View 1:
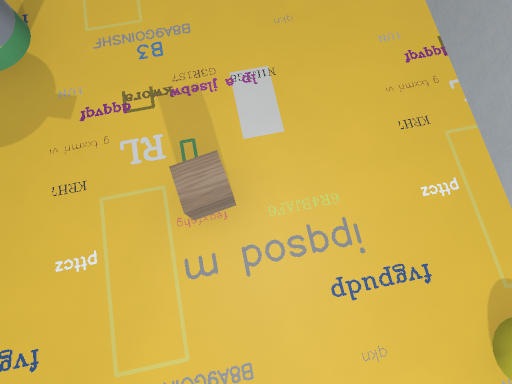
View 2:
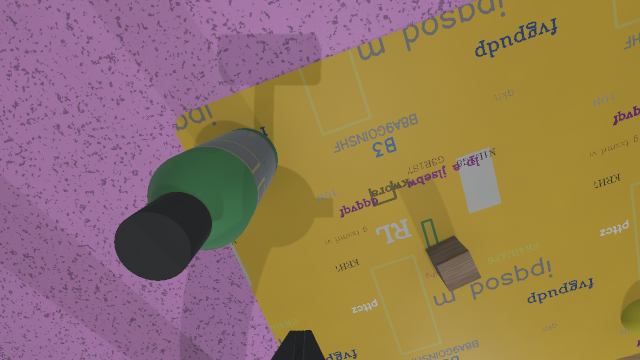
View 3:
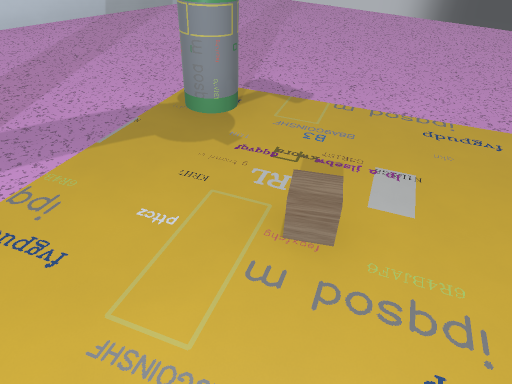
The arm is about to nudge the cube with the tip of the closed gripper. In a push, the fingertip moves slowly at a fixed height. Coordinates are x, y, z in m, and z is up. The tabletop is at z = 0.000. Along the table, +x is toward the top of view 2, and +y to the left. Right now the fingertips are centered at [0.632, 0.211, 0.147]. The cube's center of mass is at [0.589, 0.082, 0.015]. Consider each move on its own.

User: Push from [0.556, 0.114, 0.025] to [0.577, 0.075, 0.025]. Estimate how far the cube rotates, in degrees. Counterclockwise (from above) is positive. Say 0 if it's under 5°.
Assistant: 42

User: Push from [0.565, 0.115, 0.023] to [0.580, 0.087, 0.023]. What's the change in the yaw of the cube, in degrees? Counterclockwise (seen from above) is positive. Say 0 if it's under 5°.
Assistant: 17

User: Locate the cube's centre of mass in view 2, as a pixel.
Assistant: [452, 262]

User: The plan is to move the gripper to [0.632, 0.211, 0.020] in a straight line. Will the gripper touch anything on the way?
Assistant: No

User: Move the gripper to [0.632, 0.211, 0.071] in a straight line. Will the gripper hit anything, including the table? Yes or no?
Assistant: No

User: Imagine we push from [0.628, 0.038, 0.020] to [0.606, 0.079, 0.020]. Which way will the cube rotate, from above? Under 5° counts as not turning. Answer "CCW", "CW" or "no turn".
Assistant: CCW

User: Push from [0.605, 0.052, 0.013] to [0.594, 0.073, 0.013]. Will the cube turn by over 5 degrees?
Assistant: No.

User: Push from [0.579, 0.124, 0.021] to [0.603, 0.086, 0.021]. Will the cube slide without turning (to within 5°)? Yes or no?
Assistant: No

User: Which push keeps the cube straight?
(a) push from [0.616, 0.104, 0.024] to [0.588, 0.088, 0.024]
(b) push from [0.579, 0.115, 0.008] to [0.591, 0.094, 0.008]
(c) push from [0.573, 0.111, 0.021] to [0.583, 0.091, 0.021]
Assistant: (c)

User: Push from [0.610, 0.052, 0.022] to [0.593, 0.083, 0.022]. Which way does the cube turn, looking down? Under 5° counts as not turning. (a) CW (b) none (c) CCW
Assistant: c
